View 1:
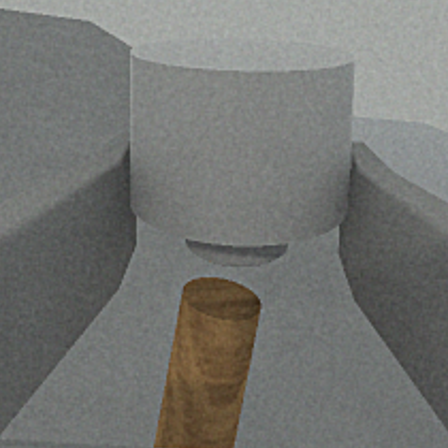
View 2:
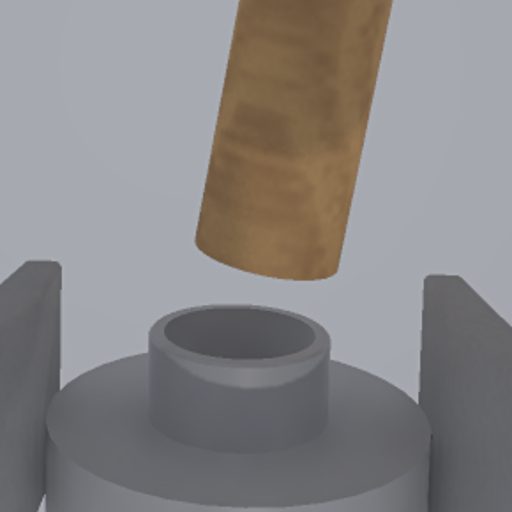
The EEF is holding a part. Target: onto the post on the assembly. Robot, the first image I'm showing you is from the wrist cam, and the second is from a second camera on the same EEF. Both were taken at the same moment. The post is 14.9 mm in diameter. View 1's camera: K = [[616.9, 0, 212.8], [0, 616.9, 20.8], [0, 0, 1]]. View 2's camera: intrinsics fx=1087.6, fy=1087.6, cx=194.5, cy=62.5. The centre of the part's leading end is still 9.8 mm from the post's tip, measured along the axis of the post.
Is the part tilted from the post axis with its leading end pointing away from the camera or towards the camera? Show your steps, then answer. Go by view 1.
If it were straight, the part would be seen about 67° from end-on
It's seen about 65° from end-on
Its rear end leans 67 - 65 = 2° towards the camera, so its leading end points away from the camera
=> away
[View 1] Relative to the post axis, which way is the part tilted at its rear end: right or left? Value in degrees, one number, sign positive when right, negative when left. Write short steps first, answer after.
Leading end at [236, 242]
30 mm back along its center line: [241, 86]
If it were straight, that would be at [266, 88]
The difference has a component of 24.9 px left
At about 5.41 px/mm, that's 24.9 / 5.41 = 4.6 mm
Its rear end leans asin(4.6 / 30) = 9° that way, so its leading end points right
=> -9
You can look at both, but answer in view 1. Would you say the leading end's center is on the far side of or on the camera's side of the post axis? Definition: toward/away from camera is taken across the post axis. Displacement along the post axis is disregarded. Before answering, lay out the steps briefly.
View 1: leading end at [236, 242], post at [221, 297]
View 2: leading end at [239, 331], post at [266, 253]
Let g be the gap along the axis, d the offset away from view 1's camera, and s the offset to the right in view 1
s ≈ 0.8 mm
In view 1 it looks 9.9 mm out along the axis: 0.89 g + 0.46 d = 9.9
In view 2 it looks 8.6 mm out along the axis: 0.96 g - 0.28 d + 0.04 s = 8.6
Solving: g = 9.7 mm, d = 2.7 mm
=> far side
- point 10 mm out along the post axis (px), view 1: [231, 246]
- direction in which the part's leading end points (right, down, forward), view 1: [-0.02, 1.00, 0.09]
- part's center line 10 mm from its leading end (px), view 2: [237, 422]
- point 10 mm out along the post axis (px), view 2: [248, 345]
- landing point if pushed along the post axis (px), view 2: [256, 244]
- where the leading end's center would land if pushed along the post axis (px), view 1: [227, 291]
